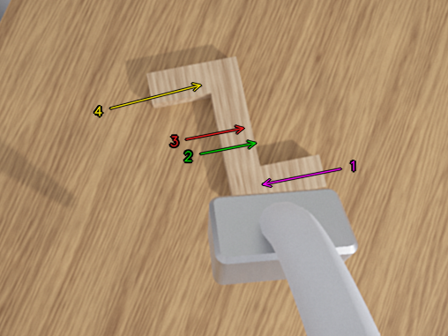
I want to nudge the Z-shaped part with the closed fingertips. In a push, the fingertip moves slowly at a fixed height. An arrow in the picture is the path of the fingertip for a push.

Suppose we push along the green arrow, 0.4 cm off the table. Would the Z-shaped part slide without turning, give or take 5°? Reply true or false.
false

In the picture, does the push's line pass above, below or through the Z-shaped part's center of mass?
Below it

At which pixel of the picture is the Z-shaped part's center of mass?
(234, 130)

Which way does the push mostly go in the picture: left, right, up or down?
right

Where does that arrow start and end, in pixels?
From (200, 153) to (255, 143)
